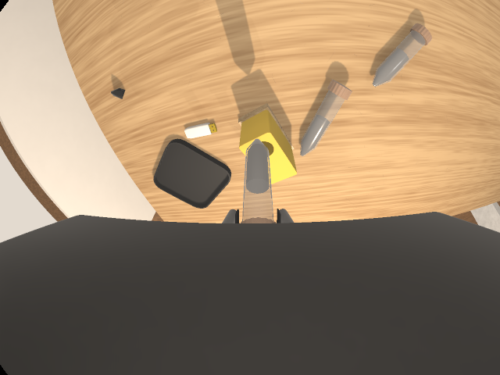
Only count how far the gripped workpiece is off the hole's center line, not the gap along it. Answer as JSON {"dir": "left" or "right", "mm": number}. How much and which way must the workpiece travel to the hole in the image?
{"dir": "right", "mm": 7}
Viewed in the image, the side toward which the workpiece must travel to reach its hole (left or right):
Right
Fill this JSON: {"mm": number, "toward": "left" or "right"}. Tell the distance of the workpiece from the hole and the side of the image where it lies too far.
{"mm": 7, "toward": "left"}
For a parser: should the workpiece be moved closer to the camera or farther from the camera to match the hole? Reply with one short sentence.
It should be moved farther from the camera.
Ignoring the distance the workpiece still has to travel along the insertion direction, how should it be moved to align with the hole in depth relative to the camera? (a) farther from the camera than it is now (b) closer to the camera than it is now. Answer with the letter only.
a
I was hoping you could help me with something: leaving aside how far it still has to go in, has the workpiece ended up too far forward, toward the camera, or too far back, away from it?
forward
